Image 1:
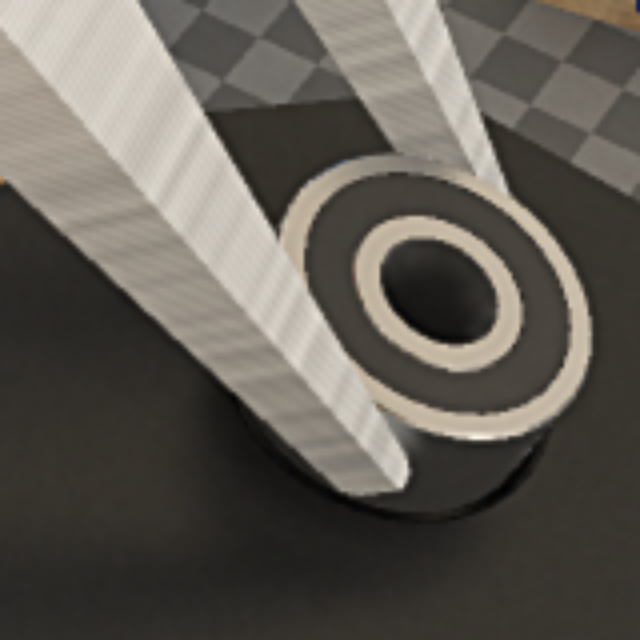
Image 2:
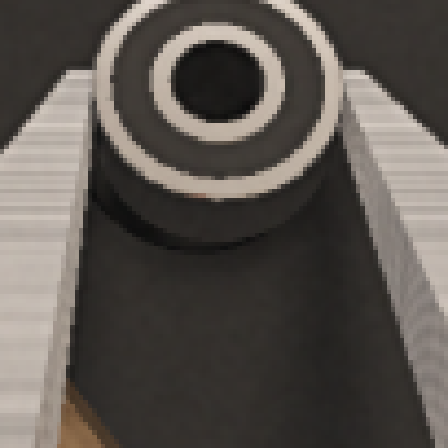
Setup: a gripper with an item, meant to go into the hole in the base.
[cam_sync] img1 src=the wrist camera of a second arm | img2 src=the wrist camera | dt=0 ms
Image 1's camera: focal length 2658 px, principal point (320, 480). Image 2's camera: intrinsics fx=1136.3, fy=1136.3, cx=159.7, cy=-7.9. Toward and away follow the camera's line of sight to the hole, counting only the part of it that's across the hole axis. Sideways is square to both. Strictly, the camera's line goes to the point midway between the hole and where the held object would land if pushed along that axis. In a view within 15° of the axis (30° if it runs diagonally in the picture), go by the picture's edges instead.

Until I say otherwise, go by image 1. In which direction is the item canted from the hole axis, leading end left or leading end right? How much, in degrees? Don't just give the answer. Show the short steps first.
Leading end at (382, 369)
10 mm back along its center line: (425, 310)
If it were straight, that would be at (415, 308)
The difference has a component of 9.7 px right
At about 11.0 px/mm, that's 9.7 / 11.0 = 0.9 mm
Its rear end leans asin(0.9 / 10) = 5° that way, so its leading end points left
Final answer: 5° left
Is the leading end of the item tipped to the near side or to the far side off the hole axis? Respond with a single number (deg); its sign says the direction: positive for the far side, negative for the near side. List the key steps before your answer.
Leading end at (382, 369)
10 mm back along its center line: (425, 310)
If it were straight, that would be at (415, 308)
The difference has a component of 3.3 px to the far side
At about 8.39 px/mm, that's 3.3 / 8.39 = 0.4 mm
Its rear end leans asin(0.4 / 10) = 2° that way, so its leading end points to the near side
Final answer: -2
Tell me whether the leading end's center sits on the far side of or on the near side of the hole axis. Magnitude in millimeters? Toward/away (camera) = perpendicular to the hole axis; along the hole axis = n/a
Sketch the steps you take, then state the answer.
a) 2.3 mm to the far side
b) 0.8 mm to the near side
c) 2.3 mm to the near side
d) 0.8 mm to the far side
Image 1: leading end at (382, 369), hole at (389, 373)
Image 2: leading end at (213, 130), hole at (195, 131)
Let g be the gap along the axis, d the offset away from image 1's camera, and s the offset to the right in image 1
s ≈ -0.8 mm
In image 1 it looks -0.1 mm out along the axis: 0.63 g + 0.78 d = -0.1
In image 2 it looks 2.4 mm across the axis (right is positive): -1.0 d - 0.1 s = 2.4
Solving: g = 2.7 mm, d = -2.3 mm
Final answer: c
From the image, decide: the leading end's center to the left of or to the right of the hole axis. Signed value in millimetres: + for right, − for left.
-0.8
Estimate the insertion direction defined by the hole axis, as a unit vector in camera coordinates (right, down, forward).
[-0.28, 0.52, 0.81]
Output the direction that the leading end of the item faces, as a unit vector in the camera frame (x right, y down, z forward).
[-0.37, 0.50, 0.78]
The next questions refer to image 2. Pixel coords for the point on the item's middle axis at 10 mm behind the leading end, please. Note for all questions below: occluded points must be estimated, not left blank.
(216, 93)
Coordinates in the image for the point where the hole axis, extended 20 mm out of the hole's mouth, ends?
(205, 68)
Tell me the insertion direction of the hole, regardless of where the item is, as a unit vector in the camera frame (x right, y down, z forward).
[-0.03, 0.48, 0.88]
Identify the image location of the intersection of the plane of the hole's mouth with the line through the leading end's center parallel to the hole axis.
(212, 137)
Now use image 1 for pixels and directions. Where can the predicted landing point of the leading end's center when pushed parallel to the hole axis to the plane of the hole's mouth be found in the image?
(373, 385)
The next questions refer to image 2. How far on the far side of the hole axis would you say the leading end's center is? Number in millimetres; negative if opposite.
-0.5
